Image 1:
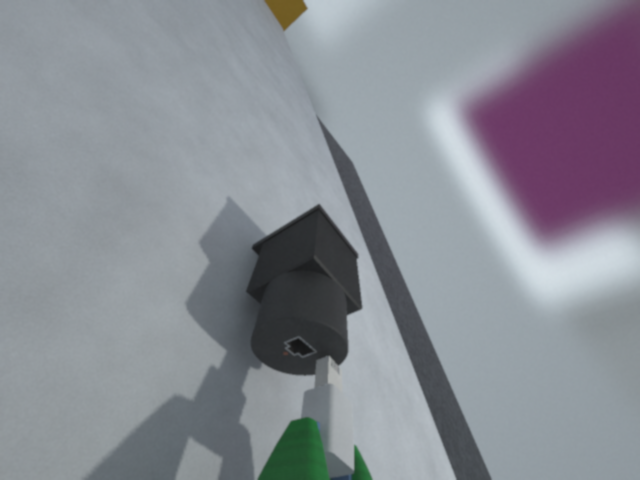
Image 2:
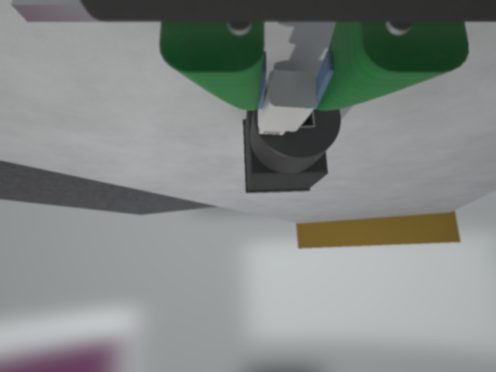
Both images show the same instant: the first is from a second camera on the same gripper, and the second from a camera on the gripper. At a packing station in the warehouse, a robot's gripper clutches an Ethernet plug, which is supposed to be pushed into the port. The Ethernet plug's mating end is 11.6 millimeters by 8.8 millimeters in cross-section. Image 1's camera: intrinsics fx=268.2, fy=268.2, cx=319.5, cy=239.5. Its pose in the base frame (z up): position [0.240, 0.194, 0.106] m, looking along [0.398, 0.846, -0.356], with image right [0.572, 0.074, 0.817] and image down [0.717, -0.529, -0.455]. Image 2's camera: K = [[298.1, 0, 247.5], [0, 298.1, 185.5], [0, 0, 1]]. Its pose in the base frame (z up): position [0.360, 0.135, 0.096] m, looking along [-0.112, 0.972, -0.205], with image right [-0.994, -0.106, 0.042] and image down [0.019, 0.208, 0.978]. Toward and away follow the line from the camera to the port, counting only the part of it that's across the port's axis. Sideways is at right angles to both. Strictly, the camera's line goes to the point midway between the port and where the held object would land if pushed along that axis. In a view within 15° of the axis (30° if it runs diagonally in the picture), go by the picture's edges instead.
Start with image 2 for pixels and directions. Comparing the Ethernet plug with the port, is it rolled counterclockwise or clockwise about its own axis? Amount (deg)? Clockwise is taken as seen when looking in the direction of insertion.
2 deg clockwise
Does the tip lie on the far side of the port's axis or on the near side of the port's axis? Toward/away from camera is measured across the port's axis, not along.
near side
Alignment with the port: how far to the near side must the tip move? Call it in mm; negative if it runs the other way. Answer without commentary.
-11.1
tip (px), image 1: [329, 364]
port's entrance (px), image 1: [300, 347]
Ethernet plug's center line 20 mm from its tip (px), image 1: [327, 410]
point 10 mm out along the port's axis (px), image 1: [298, 368]
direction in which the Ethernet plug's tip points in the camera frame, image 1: [0.06, -0.49, 0.87]
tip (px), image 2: [270, 127]
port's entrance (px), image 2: [300, 119]
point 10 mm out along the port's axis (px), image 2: [305, 110]
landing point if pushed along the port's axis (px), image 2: [270, 129]
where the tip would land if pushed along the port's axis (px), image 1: [329, 360]
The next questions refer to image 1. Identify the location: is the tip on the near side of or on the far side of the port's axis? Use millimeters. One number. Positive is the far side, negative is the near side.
9.2
